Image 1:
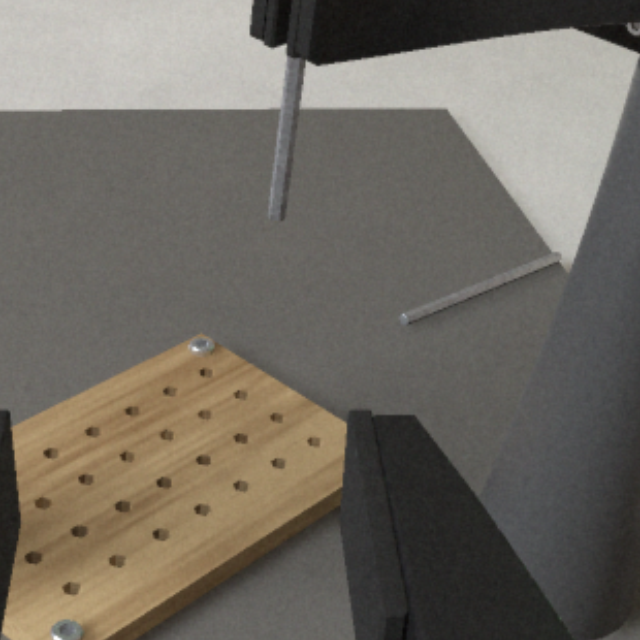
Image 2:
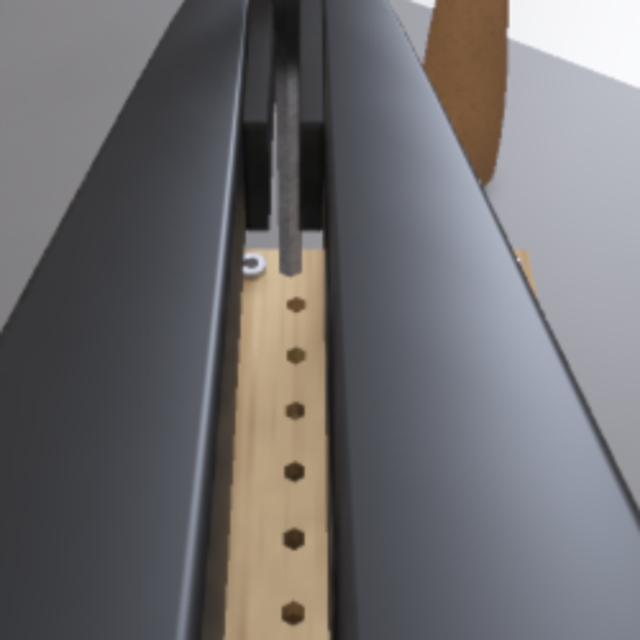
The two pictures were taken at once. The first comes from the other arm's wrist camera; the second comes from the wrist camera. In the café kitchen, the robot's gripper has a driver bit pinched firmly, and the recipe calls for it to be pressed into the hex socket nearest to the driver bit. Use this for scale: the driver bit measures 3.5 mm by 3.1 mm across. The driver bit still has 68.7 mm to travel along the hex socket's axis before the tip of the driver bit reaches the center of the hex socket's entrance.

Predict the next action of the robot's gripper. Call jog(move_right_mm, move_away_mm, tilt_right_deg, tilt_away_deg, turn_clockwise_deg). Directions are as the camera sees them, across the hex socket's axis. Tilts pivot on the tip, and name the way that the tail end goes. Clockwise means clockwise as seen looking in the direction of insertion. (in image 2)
jog(0.0, 0.0, 0, 0, 0)
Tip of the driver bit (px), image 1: [276, 218]
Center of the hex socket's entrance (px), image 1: [242, 486]
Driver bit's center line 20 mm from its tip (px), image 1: [288, 122]
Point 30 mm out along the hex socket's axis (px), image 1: [255, 379]
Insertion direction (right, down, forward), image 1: [-0.08, 0.76, 0.65]
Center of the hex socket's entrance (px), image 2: [294, 539]
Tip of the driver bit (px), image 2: [290, 269]
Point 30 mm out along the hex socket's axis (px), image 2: [292, 435]
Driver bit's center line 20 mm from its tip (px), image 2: [289, 162]
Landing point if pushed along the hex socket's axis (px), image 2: [294, 539]
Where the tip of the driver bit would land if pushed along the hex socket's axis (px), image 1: [242, 486]
